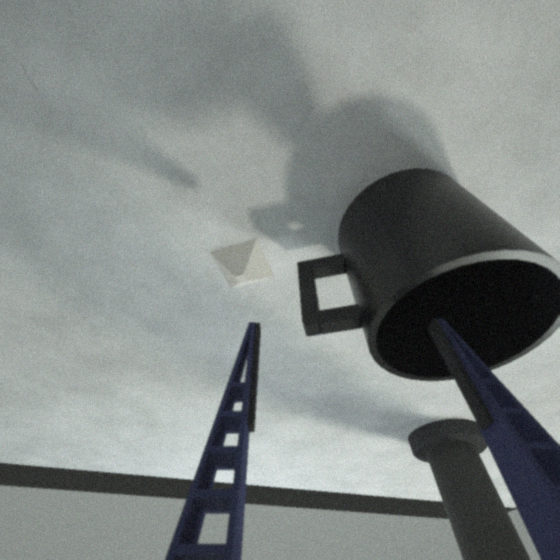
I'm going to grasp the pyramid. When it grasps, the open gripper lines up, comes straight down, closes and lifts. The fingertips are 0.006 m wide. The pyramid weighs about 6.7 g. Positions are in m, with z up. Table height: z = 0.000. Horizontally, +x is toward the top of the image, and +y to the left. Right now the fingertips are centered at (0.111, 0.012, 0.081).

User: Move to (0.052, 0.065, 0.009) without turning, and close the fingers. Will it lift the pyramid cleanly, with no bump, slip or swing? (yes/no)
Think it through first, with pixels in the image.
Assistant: Open fingertips: (197, 307) and (292, 305)
Their height above the table: 0.009 m
Way in: clear.
Between the pads: nothing. They close 0.017 m to the side of it.
Answer: no

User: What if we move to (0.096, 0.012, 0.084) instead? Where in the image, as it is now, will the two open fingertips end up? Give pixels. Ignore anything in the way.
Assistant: (261, 354) and (421, 352)

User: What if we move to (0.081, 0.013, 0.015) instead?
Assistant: (265, 282) and (372, 280)
